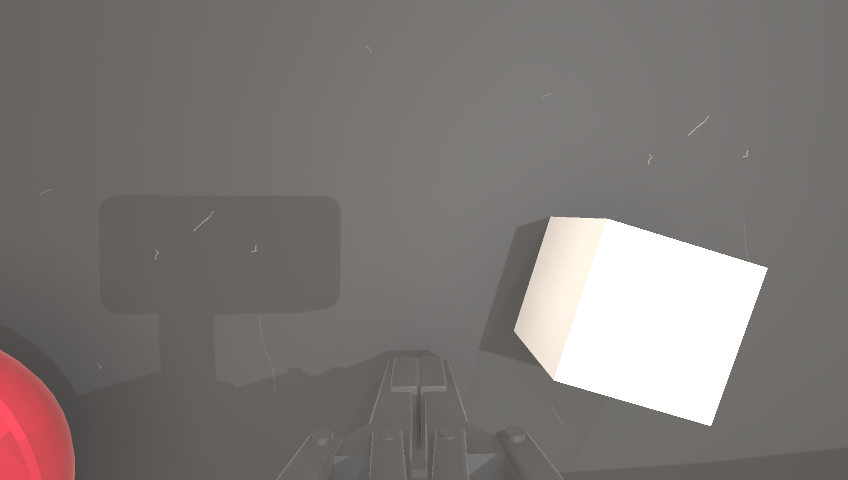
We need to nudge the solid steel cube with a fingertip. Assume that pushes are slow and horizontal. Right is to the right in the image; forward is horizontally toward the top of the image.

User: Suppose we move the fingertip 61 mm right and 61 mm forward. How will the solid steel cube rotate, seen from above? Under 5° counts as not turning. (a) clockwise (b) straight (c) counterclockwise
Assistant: a
